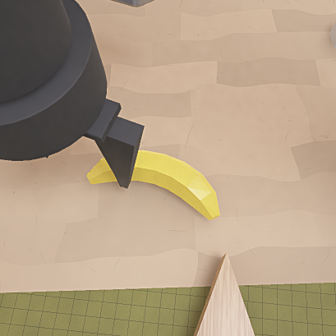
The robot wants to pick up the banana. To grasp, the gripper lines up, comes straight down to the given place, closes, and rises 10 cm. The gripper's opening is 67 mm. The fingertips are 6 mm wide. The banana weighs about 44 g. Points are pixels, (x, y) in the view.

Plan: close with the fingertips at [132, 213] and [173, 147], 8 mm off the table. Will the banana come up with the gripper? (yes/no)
yes
